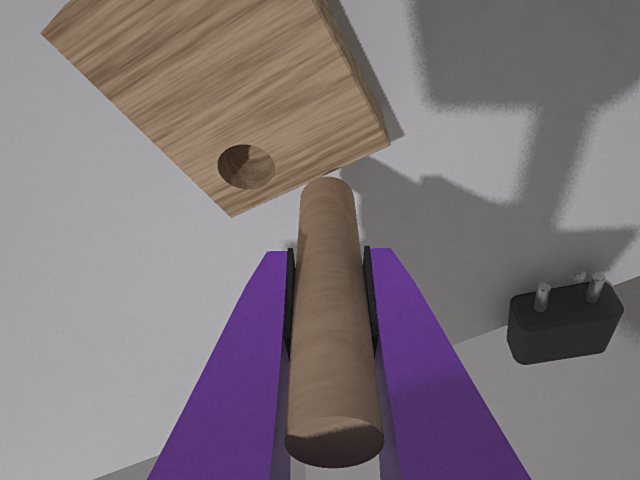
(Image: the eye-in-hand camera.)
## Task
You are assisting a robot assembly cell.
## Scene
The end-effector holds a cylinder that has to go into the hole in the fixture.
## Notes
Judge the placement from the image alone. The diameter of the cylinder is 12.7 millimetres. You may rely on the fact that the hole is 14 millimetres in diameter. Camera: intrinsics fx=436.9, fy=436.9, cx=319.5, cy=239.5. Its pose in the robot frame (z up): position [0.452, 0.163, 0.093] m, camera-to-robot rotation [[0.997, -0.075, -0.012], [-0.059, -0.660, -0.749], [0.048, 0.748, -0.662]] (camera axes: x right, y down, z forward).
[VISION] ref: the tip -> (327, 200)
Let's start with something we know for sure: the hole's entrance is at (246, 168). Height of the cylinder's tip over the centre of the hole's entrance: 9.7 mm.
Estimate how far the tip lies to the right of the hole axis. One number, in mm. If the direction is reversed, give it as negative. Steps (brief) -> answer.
Tip at (327, 200), hole at (246, 168)
Gap along the axis ≈ 9.7 mm
Pushed straight in, it lands at (324, 173)
Its miss has a component of 78.4 px to the right
Scale that way ≈ 4.05 px/mm
Offset = 78.4 / 4.05 = 19.4 mm
=> 19.4

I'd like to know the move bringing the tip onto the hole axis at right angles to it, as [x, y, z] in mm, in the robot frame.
[-19.1, 3.7, 0.0]

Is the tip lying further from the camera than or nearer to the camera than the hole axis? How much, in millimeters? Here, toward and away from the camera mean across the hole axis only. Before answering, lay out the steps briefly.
Tip at (327, 200), hole at (246, 168)
Gap along the axis ≈ 9.7 mm
Pushed straight in, it lands at (324, 173)
Its miss has a component of 4.4 px further from the camera
Scale that way ≈ 3.15 px/mm
Offset = 4.4 / 3.15 = 1.4 mm
=> 1.4 mm further

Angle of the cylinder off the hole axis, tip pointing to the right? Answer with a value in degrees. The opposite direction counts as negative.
3

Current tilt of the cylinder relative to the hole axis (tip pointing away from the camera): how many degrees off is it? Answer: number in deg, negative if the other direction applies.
12

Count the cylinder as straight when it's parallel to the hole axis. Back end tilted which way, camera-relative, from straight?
Toward the camera.

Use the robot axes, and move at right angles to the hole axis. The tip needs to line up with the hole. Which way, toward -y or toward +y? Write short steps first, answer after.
Move to the right ≈ -19.4 mm, along [0.99, -0.12, 0.00]
Move further from the camera ≈ -1.4 mm, along [-0.12, -0.99, 0.00]
y: -19.4 × -0.12 + -1.4 × -0.99 = 3.7 mm
=> +y

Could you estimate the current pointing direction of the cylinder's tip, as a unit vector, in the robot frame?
[0.03, -0.20, -0.98]

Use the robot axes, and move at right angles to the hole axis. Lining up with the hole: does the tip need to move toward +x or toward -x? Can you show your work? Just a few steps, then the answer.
Move to the right ≈ -19.4 mm, along [0.99, -0.12, 0.00]
Move further from the camera ≈ -1.4 mm, along [-0.12, -0.99, 0.00]
x: -19.4 × 0.99 + -1.4 × -0.12 = -19.0 mm
=> -x

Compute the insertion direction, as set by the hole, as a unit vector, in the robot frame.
[0.00, 0.00, -1.00]
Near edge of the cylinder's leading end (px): (329, 176)
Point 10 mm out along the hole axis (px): (243, 195)
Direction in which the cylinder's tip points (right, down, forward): [0.00, -0.60, 0.80]
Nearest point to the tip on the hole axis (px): (243, 195)
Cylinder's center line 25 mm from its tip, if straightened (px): (334, 287)
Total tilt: 12°
